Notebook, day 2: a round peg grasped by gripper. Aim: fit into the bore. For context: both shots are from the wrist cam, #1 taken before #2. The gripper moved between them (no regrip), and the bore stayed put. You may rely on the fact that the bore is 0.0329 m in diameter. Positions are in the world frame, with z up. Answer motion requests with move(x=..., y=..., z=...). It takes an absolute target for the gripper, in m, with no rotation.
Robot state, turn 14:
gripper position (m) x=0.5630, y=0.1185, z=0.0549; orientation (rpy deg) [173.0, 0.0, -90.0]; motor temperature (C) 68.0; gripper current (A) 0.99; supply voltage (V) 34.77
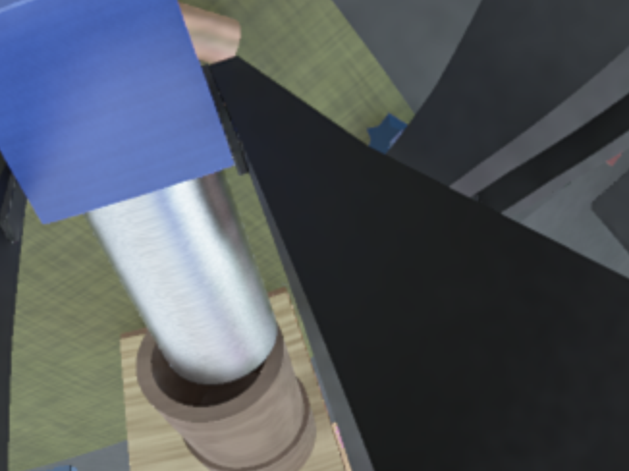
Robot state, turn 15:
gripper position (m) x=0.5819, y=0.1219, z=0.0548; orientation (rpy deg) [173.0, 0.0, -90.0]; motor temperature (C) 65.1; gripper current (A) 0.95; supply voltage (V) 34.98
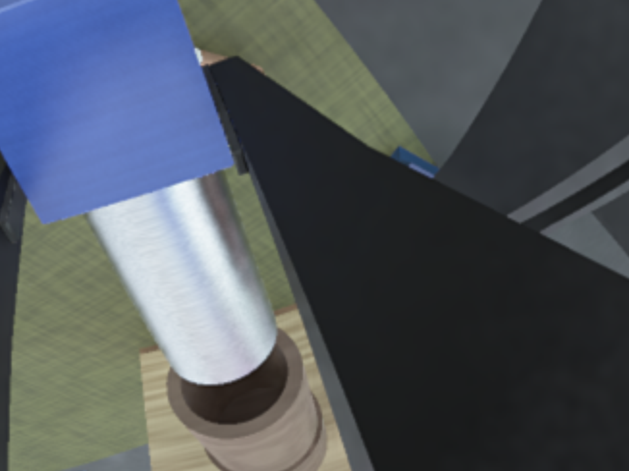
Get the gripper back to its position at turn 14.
move(x=0.5630, y=0.1185, z=0.0549)
